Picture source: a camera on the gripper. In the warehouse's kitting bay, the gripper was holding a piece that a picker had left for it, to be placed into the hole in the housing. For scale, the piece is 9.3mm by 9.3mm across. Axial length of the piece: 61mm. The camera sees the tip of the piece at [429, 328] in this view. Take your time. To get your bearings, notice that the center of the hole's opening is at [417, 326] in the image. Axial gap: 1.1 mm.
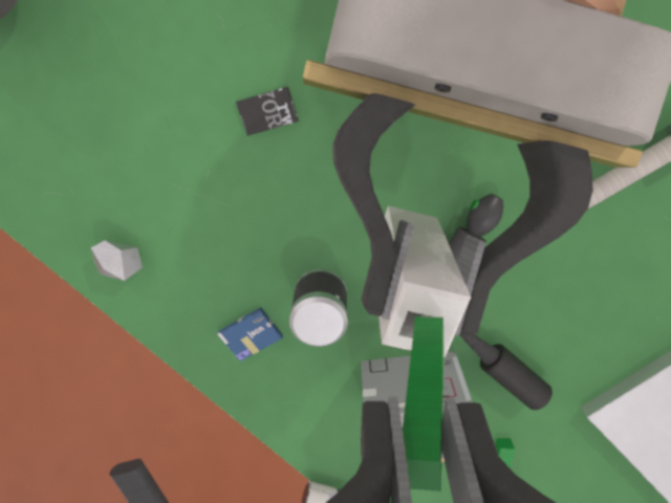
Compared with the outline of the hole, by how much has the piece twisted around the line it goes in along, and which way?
Anticlockwise, 21°.

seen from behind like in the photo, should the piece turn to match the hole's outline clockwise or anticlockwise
clockwise

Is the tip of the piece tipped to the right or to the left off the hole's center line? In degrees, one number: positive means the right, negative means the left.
10

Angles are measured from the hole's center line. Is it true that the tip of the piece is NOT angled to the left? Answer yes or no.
yes

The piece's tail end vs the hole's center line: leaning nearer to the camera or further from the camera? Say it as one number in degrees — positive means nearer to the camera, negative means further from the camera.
3

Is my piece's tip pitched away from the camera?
Yes.

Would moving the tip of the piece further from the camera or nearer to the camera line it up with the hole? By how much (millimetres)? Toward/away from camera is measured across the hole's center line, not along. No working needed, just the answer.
nearer, 1 mm
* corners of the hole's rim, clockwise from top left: [407, 311], [436, 317], [426, 341], [399, 335]
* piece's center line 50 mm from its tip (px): [422, 439]
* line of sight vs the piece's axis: 33°
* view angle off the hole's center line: 35°
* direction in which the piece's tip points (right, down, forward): [0.19, -0.42, 0.89]
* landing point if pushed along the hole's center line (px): [429, 326]
